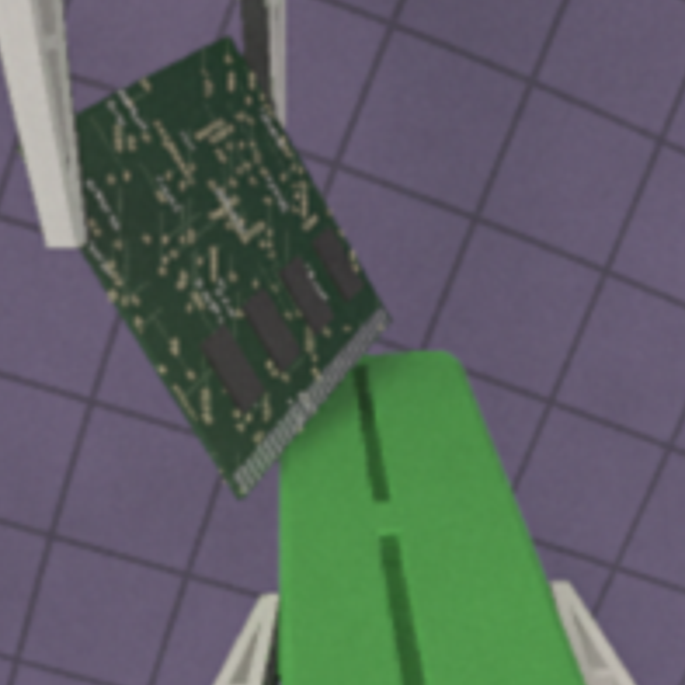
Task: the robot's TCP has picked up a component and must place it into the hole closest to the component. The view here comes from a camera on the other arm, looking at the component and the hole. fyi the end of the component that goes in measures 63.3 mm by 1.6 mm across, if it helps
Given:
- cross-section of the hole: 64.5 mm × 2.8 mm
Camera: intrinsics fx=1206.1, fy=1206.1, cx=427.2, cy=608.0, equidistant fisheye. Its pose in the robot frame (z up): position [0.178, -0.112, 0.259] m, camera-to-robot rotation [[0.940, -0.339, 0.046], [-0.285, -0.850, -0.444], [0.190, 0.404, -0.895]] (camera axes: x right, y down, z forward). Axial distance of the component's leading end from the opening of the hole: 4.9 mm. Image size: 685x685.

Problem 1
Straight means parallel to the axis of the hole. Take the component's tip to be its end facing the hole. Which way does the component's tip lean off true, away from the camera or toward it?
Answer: Toward

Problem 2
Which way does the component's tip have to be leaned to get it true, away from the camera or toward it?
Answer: Away

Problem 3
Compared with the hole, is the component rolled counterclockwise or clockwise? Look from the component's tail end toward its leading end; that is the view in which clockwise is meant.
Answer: Clockwise

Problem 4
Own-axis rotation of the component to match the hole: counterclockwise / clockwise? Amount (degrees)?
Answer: Counterclockwise, 28 degrees

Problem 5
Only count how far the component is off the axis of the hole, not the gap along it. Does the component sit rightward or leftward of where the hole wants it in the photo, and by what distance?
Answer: Leftward, 7.8 mm

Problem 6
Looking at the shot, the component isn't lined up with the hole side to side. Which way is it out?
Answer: Left

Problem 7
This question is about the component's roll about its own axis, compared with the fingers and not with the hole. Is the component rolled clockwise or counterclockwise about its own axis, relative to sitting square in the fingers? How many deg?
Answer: Clockwise, 5 degrees

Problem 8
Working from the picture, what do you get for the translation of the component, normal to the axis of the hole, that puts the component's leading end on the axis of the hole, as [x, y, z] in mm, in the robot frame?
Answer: [7.6, -1.9, -0.1]

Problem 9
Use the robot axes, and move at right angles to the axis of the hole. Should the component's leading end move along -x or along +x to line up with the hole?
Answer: +x

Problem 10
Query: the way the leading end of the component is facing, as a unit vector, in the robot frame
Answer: [0.19, -0.98, 0.00]

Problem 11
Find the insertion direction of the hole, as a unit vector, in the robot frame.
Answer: [-0.24, -0.96, -0.12]
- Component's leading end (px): (323, 400)
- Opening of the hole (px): (369, 421)
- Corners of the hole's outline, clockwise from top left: (351, 361), (365, 360), (391, 500), (373, 501)
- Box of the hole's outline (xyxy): [351, 360, 391, 501]
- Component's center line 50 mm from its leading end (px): (177, 153)
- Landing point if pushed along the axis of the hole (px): (325, 426)
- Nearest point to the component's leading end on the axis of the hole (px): (367, 396)
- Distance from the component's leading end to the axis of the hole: 7.8 mm
